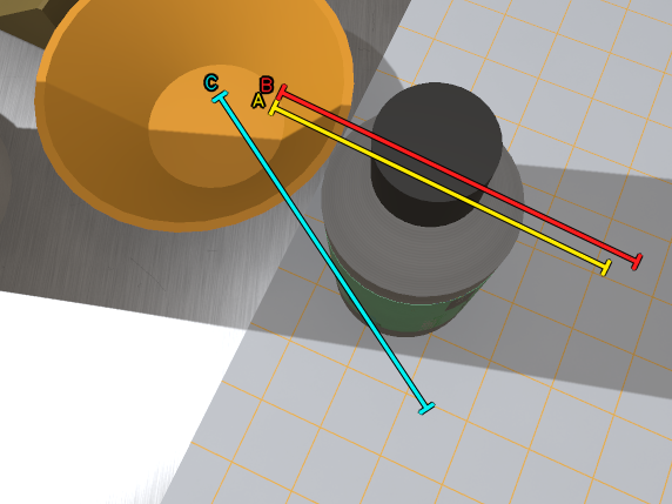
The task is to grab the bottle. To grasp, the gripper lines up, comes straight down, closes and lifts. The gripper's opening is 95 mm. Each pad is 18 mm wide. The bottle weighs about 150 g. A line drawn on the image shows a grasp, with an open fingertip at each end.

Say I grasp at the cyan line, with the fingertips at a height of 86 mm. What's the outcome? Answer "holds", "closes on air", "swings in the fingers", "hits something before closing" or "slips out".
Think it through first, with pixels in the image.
Open fingertips: (219, 96) and (426, 408)
Way in: clear.
Between the pads: nothing. They close 4 mm to the side of it.
Answer: closes on air
